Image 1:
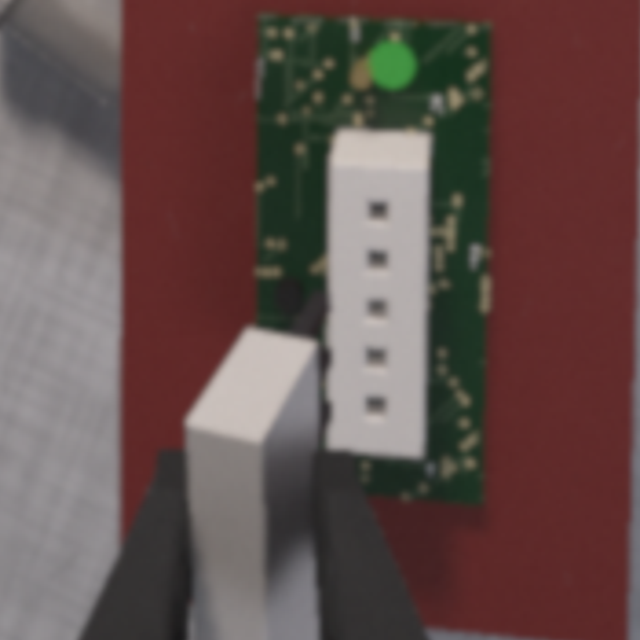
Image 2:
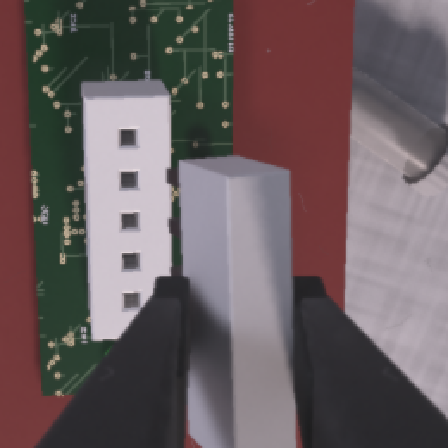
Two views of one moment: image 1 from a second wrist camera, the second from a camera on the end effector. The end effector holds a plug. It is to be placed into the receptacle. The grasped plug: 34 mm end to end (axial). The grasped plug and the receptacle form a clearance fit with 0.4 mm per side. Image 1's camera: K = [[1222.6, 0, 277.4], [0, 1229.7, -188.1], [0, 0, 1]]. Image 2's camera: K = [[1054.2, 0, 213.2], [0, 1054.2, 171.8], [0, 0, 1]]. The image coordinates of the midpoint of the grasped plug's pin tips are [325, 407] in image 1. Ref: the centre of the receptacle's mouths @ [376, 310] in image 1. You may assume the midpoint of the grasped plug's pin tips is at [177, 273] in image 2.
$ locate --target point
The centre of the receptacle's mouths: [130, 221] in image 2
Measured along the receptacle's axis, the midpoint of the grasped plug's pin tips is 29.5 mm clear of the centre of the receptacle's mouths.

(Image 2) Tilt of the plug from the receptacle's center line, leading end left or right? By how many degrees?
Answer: 13.9° left
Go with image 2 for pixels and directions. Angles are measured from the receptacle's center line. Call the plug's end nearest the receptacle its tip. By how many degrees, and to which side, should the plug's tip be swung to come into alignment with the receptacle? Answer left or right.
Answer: 13.9 degrees, right
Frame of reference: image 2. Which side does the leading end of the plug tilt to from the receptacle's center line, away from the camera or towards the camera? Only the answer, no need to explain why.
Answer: Away
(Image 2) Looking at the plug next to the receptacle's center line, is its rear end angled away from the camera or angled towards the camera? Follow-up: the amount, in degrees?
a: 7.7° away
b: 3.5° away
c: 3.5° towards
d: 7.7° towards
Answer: c
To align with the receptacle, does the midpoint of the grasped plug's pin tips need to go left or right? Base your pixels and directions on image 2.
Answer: Left
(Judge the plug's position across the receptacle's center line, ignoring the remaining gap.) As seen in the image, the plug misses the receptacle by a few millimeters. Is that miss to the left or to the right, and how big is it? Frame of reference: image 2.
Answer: To the right, 5.1 mm
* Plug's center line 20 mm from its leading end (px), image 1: [273, 508]
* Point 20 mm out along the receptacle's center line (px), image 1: [368, 374]
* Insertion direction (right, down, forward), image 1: [0.14, -0.05, 0.99]
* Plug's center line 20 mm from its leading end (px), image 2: [223, 302]
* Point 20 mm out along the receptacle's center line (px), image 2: [139, 256]
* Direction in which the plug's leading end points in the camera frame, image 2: [-0.36, -0.12, 0.92]
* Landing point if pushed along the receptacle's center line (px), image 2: [158, 219]
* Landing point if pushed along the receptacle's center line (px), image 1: [343, 309]
